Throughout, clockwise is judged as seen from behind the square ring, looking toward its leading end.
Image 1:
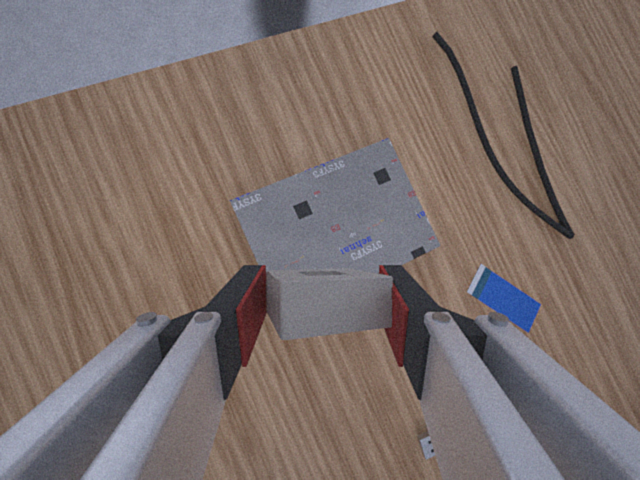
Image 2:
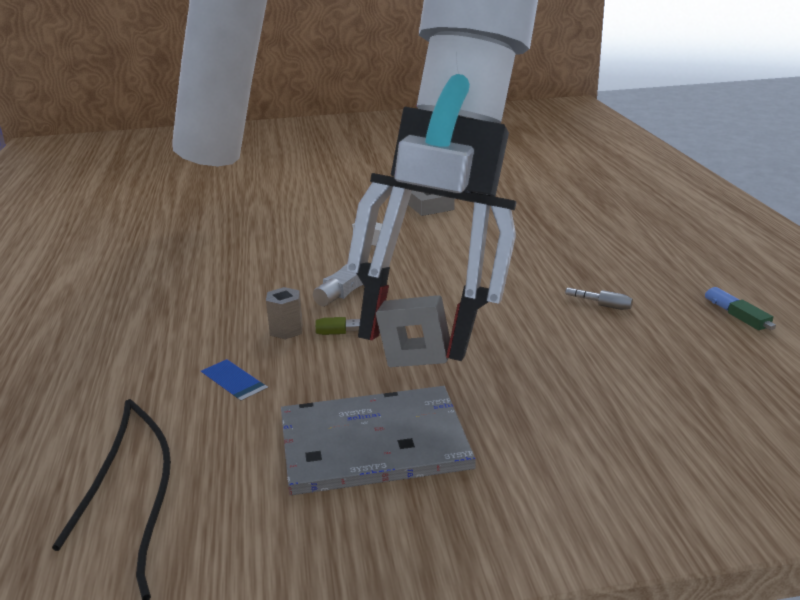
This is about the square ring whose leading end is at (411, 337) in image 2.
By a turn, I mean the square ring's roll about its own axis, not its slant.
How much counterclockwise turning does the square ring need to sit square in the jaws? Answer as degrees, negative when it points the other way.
19
